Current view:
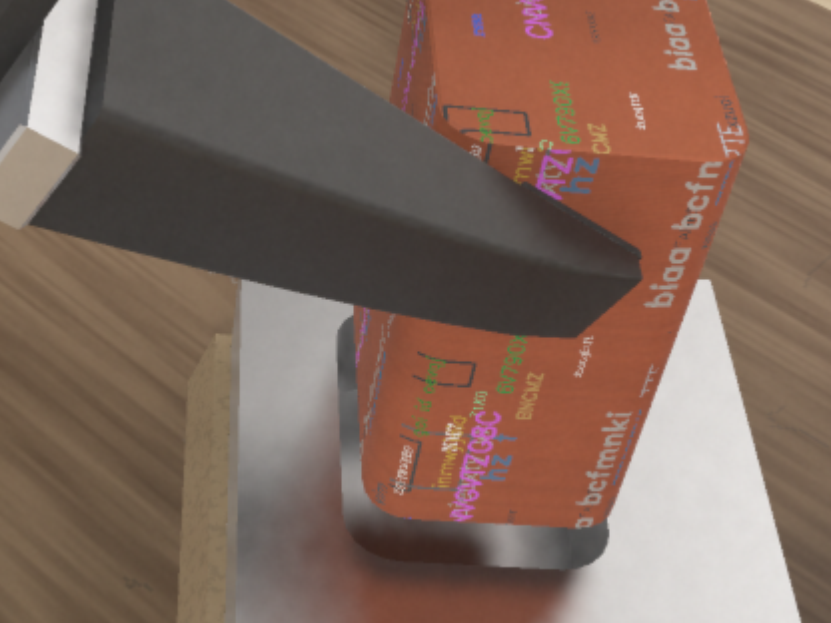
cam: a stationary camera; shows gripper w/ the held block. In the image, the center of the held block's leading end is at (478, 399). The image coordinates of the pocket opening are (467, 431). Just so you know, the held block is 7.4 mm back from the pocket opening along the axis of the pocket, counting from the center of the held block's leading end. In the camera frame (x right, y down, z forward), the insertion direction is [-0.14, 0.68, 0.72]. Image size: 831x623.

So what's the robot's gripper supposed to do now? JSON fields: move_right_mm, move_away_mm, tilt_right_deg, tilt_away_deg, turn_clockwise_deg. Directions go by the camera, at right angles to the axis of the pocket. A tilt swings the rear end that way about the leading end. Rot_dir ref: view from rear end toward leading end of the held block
{"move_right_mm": -0.3, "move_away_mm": -0.1, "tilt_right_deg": 0, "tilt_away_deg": 0, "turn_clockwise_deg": 0}
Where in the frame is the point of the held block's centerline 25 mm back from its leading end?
(509, 280)
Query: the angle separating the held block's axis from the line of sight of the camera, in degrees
45
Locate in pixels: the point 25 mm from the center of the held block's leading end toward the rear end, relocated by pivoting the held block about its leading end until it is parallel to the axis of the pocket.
(509, 281)
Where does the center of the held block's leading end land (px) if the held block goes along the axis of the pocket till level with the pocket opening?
(469, 430)
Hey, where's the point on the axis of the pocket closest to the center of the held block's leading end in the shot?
(475, 399)
